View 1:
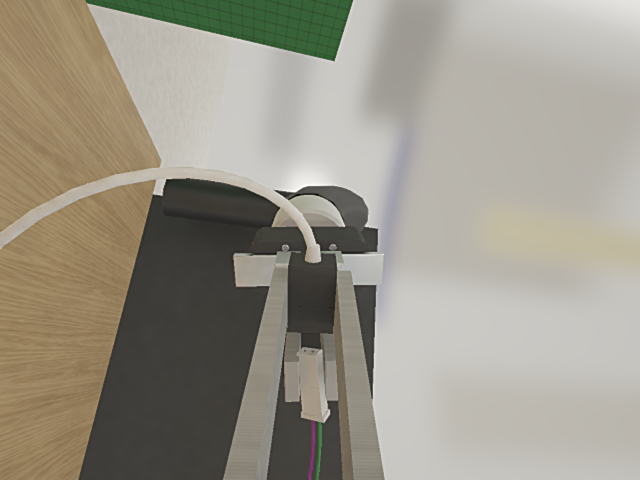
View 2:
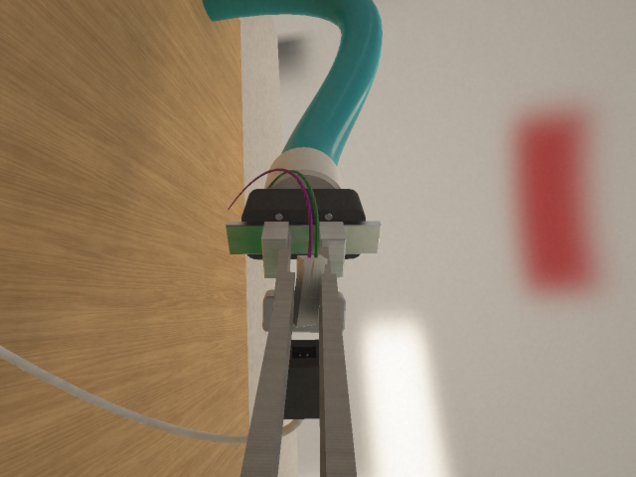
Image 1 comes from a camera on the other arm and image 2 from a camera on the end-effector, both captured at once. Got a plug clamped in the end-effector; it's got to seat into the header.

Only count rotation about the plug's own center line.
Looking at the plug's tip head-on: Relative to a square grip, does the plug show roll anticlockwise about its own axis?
No
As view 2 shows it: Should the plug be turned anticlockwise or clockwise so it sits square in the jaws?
Clockwise
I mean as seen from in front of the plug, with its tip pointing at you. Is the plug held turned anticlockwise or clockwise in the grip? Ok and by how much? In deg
28 degrees clockwise
